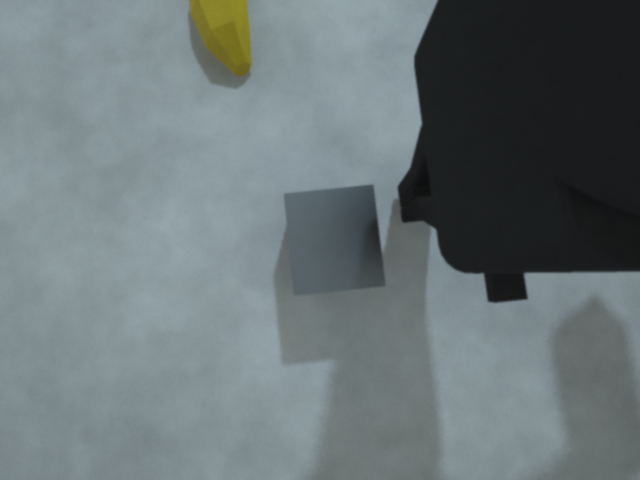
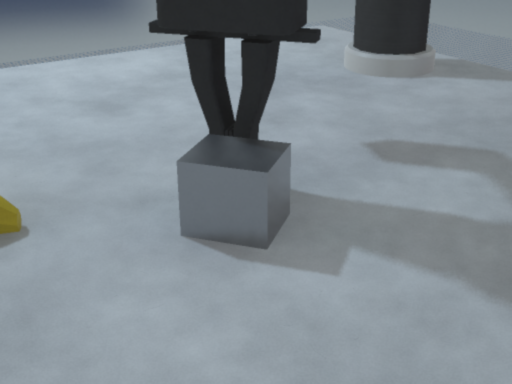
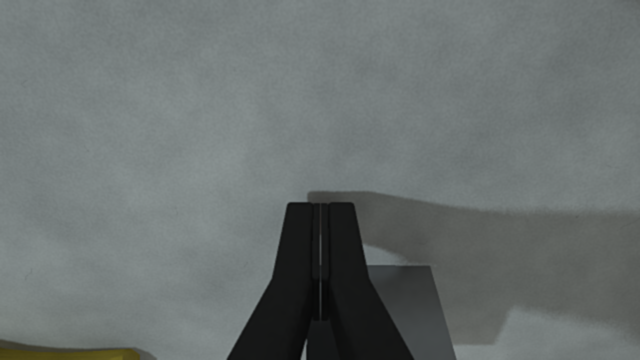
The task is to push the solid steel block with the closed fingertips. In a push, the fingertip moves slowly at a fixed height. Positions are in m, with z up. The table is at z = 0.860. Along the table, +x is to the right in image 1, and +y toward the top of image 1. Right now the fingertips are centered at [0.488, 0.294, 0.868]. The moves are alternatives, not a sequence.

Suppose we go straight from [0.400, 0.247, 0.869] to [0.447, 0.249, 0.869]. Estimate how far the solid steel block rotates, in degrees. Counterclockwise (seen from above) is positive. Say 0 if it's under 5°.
42

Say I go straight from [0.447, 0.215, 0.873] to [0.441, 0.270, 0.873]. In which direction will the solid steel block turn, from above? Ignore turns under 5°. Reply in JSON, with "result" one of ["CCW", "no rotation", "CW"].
{"result": "no rotation"}

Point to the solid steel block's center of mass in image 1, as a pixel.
[332, 243]

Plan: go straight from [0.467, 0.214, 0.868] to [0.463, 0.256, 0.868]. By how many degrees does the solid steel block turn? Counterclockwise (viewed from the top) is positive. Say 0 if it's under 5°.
23

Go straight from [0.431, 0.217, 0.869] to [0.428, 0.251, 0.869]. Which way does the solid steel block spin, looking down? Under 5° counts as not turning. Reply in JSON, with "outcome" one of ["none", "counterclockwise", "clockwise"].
{"outcome": "clockwise"}

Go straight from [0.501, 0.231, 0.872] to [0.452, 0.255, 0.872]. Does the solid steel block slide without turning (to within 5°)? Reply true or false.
false

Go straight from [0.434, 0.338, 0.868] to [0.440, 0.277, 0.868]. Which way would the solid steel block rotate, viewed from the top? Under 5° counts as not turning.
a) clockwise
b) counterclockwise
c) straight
c

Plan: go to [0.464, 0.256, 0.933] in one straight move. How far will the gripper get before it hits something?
All the way

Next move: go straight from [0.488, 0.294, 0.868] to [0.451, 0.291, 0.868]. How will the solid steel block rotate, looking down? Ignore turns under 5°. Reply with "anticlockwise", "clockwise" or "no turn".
anticlockwise

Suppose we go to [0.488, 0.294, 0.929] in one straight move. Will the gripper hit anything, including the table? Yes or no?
No
